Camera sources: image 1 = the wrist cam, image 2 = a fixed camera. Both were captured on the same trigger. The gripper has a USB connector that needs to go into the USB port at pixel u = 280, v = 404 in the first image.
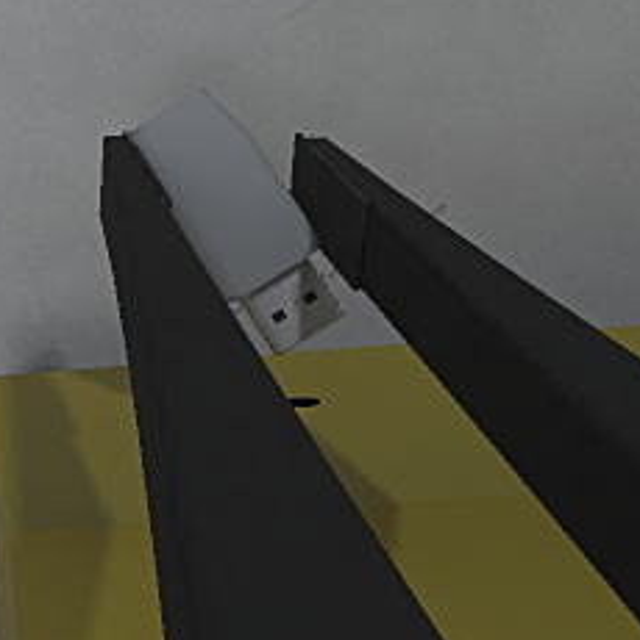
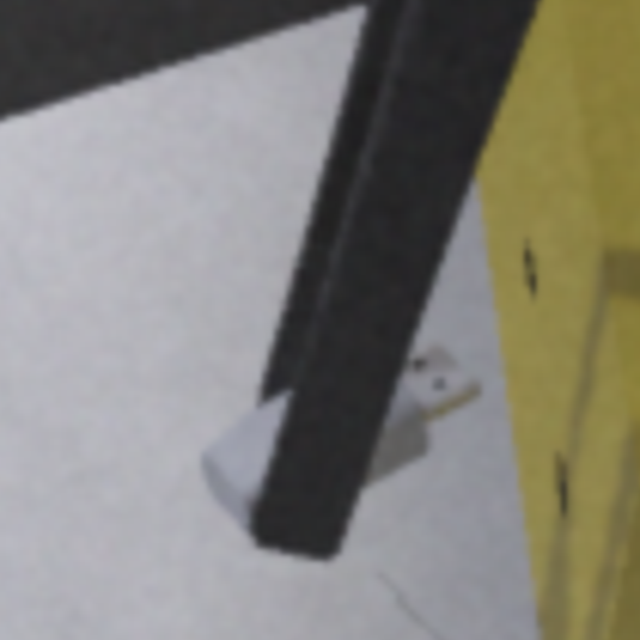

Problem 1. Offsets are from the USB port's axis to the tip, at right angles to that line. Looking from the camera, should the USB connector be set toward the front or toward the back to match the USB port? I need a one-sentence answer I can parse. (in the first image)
It should be set toward the back.

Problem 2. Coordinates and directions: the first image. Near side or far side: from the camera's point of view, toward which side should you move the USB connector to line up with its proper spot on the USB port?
Far side

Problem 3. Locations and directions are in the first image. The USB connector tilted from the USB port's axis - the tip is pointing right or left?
Right

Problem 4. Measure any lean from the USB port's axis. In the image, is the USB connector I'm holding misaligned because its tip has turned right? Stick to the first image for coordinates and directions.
Yes

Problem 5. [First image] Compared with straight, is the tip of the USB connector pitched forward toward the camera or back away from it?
The tip is pitched forward toward the camera.

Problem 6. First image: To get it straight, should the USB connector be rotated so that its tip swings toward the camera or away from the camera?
Away from the camera
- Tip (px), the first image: [310, 335]
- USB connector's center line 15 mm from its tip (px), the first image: [227, 208]
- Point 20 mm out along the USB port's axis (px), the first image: [271, 228]
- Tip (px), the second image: [459, 368]
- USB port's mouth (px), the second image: [561, 484]
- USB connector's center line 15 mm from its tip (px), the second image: [329, 438]
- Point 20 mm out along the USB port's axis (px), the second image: [362, 471]
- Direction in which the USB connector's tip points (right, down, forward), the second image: [0.84, -0.39, 0.39]
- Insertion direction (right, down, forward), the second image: [0.98, 0.09, 0.16]
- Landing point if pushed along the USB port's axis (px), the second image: [583, 377]
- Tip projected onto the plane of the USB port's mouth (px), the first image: [316, 451]
